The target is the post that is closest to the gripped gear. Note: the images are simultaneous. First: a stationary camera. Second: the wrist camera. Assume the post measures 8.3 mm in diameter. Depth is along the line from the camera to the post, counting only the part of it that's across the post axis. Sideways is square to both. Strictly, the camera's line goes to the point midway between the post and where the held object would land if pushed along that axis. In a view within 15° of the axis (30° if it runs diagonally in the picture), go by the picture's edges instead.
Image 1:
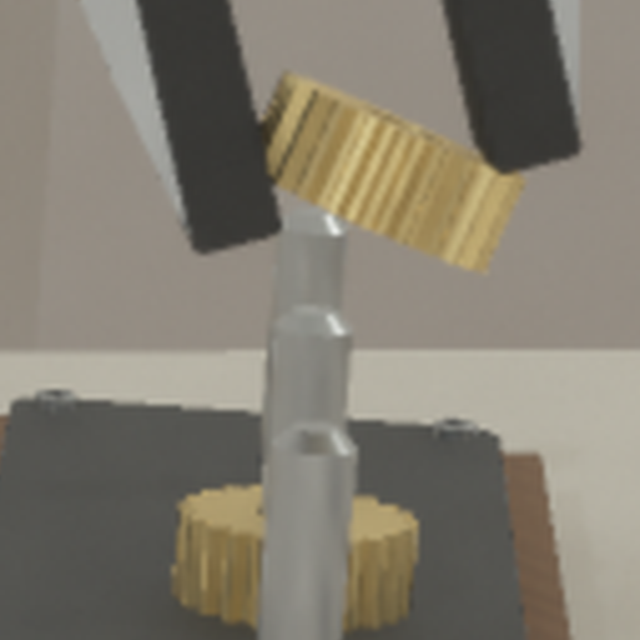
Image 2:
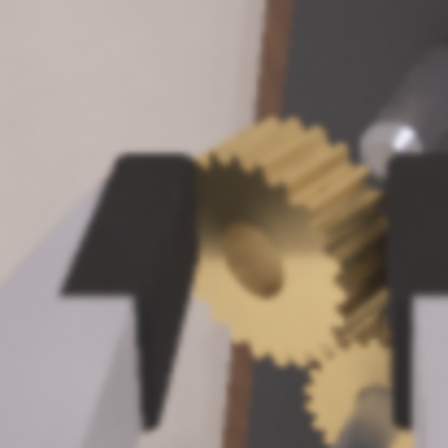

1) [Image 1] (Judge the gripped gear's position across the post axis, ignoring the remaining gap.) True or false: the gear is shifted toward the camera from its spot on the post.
True
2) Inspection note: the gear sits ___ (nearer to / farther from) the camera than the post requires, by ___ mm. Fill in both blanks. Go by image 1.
Nearer to, 1 mm
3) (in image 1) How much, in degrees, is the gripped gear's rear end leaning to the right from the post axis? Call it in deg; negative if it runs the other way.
19
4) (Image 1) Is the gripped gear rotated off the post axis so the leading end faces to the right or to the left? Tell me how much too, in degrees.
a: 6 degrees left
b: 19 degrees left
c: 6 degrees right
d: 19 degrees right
b
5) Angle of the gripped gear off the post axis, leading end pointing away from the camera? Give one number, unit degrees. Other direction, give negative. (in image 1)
-7
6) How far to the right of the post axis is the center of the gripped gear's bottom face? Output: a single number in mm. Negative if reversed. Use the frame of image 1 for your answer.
3
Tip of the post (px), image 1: (316, 427)
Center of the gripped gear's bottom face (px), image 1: (363, 218)
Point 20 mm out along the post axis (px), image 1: (333, 223)
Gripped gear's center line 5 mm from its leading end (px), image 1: (385, 170)
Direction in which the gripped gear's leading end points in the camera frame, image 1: [-0.40, 0.89, 0.22]
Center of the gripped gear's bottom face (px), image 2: (310, 222)
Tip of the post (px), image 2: (387, 159)
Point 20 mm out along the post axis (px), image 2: (335, 233)
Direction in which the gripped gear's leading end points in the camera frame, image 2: [0.62, -0.37, 0.69]
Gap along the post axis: 21 mm
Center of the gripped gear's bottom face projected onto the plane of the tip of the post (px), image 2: (366, 146)
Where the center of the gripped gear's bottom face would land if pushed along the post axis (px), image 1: (345, 431)
